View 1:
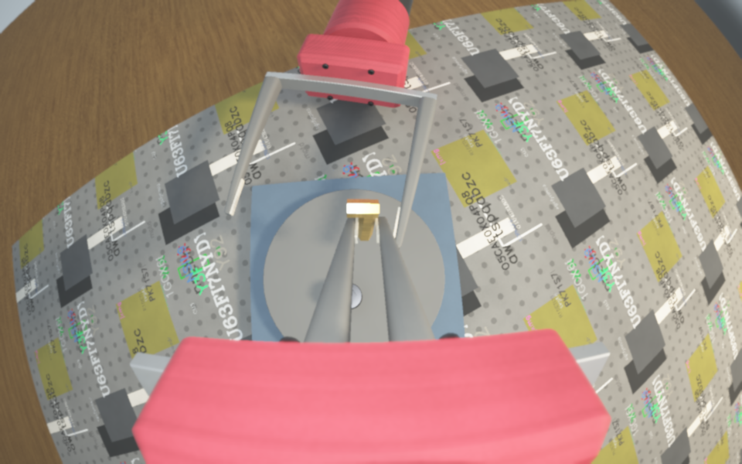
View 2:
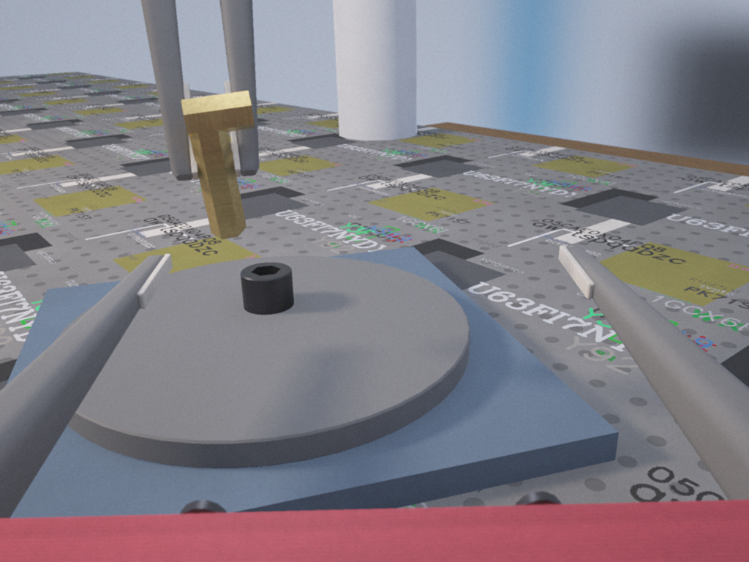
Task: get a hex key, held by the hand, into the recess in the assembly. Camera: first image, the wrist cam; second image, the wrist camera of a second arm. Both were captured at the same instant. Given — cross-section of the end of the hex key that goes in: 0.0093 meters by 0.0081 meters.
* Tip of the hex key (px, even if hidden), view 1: (364, 234)
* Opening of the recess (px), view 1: (348, 295)
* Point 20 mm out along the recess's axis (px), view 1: (346, 293)
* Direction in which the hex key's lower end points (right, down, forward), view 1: [-0.09, 0.42, 0.90]
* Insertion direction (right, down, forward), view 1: [-0.01, 0.25, 0.97]
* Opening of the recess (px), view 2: (266, 270)
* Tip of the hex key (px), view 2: (229, 232)
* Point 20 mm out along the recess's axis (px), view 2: (261, 211)
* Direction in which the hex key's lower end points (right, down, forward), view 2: [0.07, 0.84, 0.54]
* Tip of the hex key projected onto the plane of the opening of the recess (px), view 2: (238, 315)
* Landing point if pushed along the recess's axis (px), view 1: (364, 243)
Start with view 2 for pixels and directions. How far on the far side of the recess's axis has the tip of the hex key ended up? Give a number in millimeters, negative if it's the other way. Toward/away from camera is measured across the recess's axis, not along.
-34.3
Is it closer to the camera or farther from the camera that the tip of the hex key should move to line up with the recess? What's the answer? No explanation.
Farther
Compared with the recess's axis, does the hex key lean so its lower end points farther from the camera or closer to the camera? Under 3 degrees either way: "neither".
Farther
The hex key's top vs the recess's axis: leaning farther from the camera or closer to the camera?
Closer
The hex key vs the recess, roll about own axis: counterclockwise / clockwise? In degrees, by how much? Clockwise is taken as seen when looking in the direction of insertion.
Clockwise, 3 degrees
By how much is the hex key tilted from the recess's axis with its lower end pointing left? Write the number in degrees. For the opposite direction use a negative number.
-5
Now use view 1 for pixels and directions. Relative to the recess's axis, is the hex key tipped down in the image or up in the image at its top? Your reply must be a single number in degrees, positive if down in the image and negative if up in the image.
-11
